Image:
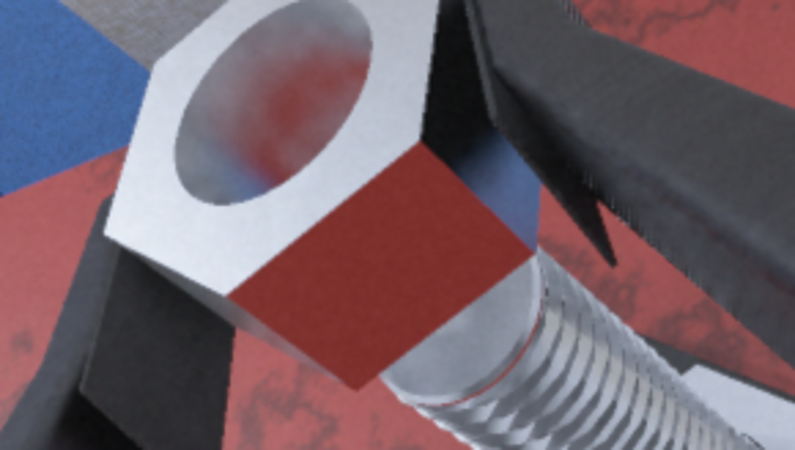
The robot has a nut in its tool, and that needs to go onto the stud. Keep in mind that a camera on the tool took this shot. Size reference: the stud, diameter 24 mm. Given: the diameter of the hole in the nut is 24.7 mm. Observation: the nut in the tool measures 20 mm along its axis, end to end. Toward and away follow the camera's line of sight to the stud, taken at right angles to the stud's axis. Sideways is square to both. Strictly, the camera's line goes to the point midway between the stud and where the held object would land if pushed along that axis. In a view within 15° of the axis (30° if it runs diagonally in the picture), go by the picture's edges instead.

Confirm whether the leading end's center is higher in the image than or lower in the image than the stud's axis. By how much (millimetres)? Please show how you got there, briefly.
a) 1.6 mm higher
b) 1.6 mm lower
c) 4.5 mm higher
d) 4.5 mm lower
Leading end at [387, 202], stud at [448, 304]
Gap along the axis ≈ 15.4 mm
Pushed straight on, it lands at [461, 264]
Its miss has a component of 39.6 px up in the image
Scale that way ≈ 8.79 px/mm
Offset = 39.6 / 8.79 = 4.5 mm
Answer: c
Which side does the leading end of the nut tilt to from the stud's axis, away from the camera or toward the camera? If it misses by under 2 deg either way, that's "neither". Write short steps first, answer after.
If it were straight, the nut would be seen about 46° from end-on
It's seen about 49° from end-on
Its rear end leans 49 - 46 = 3° away from the camera, so its leading end points toward the camera
Answer: toward
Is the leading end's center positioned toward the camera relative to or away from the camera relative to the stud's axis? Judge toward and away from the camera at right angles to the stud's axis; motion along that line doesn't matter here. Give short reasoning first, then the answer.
Leading end at [387, 202], stud at [448, 304]
Gap along the axis ≈ 15.4 mm
Pushed straight on, it lands at [461, 264]
Its miss has a component of 15.2 px away from the camera
Scale that way ≈ 6.64 px/mm
Offset = 15.2 / 6.64 = 2.3 mm
Answer: away
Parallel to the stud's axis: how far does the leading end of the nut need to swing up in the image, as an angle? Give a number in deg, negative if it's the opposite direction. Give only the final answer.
+2
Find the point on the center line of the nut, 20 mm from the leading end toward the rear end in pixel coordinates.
[272, 99]
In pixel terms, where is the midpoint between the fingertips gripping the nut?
[341, 125]
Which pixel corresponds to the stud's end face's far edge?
[395, 260]
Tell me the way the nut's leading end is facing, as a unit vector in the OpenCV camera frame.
[0.58, 0.56, 0.59]
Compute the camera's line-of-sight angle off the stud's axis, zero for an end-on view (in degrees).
41 deg
